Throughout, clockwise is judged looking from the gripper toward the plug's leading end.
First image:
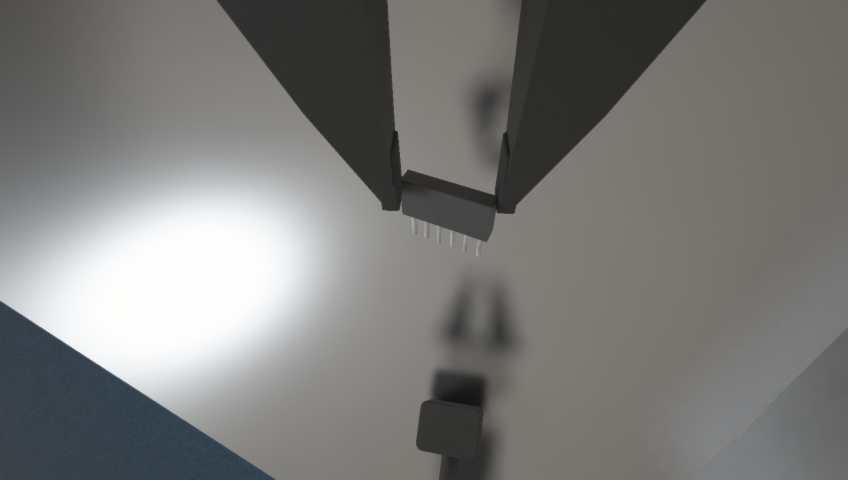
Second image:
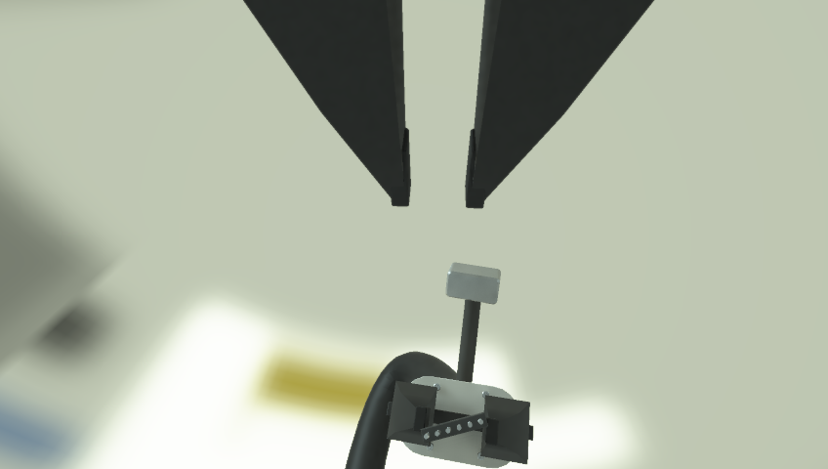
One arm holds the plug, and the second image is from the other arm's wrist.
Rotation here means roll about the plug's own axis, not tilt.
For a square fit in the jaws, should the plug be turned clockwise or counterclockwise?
counterclockwise
